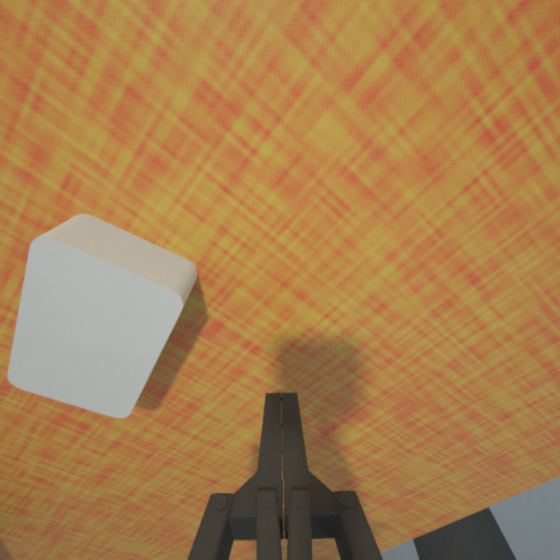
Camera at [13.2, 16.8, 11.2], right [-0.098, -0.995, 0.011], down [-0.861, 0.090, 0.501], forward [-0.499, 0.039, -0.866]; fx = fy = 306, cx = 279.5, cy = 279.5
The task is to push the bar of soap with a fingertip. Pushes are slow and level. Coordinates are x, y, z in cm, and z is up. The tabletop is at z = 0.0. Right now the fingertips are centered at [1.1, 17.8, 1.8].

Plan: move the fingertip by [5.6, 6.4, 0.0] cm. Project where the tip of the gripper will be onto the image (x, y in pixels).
[98, 320]

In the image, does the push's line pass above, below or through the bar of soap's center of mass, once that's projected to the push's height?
Above it

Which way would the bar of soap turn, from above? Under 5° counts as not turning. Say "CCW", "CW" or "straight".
CCW

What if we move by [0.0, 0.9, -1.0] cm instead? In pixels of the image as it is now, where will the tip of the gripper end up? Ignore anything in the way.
[262, 388]

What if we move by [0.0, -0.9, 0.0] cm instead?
[301, 403]

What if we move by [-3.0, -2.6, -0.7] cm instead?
[335, 428]
